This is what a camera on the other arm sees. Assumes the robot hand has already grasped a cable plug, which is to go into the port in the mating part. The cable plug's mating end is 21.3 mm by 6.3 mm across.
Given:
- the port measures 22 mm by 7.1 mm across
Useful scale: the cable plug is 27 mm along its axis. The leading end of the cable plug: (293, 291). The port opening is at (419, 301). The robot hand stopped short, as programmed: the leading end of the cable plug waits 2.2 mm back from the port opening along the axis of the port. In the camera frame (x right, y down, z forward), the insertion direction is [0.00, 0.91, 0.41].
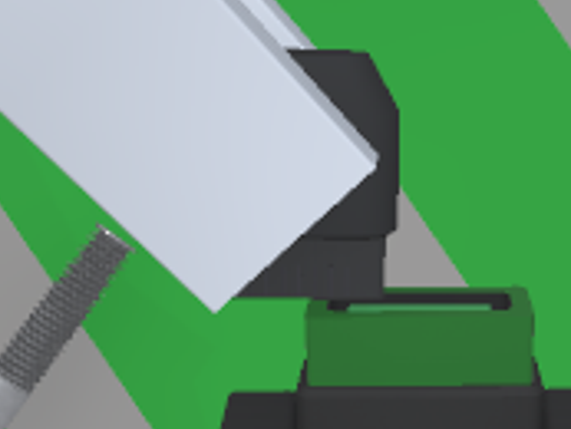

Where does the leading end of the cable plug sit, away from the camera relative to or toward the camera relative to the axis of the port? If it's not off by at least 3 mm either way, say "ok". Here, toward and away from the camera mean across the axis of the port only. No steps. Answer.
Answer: ok
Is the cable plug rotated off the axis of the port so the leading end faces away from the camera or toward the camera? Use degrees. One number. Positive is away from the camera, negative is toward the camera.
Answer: 0
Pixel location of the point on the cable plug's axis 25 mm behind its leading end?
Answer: (288, 67)
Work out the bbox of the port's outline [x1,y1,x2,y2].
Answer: [325, 291, 513, 311]
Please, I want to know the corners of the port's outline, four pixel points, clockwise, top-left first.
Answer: (329, 293), (508, 291), (513, 310), (325, 311)
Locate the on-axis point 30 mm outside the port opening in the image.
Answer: (417, 37)
